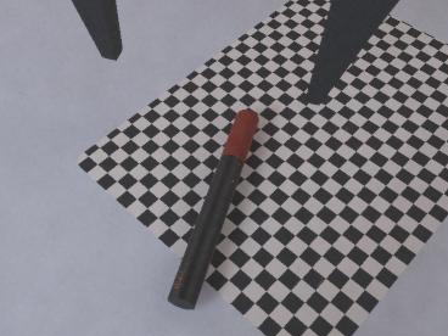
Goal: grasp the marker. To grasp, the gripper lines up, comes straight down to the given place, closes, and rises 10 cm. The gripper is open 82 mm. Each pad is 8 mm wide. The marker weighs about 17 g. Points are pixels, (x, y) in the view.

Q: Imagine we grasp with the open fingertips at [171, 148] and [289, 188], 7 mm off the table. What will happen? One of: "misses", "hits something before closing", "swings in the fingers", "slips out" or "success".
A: success
